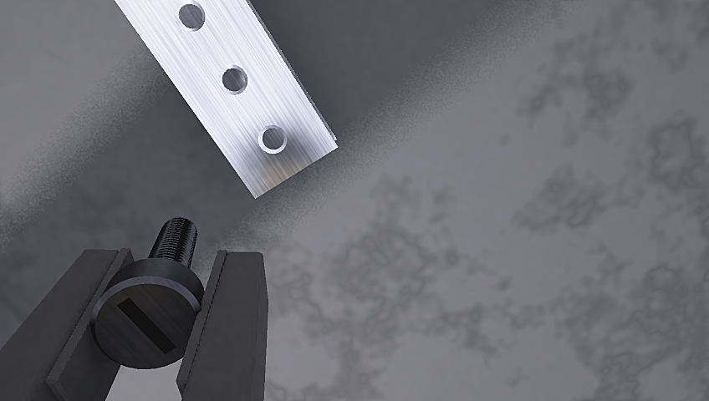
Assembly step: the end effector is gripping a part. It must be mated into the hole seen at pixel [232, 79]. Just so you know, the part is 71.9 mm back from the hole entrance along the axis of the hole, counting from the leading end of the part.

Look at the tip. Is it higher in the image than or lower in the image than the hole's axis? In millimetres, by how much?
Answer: Lower, 34.4 mm

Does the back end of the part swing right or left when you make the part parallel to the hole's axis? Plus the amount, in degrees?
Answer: Left, 11°

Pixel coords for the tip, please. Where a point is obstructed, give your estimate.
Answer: (179, 232)

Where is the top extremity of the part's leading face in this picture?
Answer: (178, 216)

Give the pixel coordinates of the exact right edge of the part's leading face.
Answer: (197, 231)

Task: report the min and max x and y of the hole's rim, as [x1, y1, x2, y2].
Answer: [221, 68, 244, 91]

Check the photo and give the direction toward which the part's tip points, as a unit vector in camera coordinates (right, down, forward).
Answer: [-0.25, -0.26, 0.93]

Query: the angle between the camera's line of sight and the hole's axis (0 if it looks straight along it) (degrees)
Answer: 11°

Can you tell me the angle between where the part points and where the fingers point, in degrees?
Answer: 25°

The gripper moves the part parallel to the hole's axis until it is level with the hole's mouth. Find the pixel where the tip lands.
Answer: (238, 172)
